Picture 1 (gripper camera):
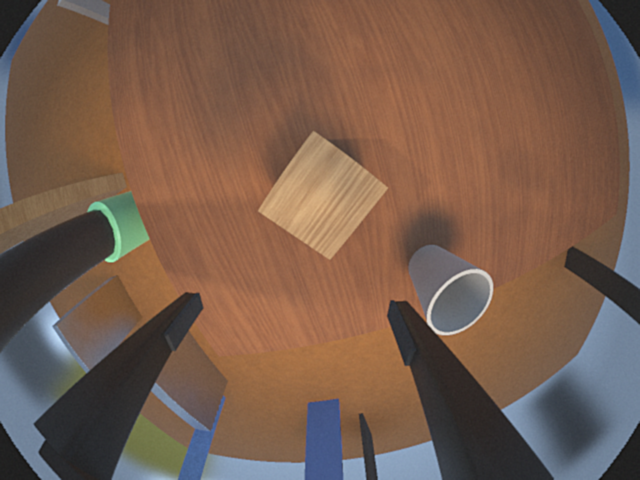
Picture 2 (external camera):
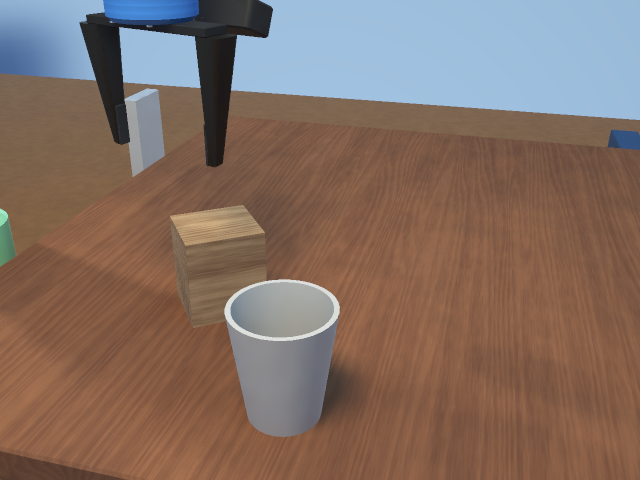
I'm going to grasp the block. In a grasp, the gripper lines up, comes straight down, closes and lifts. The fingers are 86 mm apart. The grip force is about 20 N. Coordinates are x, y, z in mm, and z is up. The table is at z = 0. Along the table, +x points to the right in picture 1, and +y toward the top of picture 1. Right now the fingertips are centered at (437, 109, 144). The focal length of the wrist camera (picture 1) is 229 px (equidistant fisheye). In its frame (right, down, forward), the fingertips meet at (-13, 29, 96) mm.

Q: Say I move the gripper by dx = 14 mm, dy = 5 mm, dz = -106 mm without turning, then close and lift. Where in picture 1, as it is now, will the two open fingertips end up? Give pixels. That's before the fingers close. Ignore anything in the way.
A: (272, 225) and (372, 227)

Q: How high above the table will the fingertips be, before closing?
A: 38 mm

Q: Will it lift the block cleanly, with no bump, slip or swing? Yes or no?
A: No
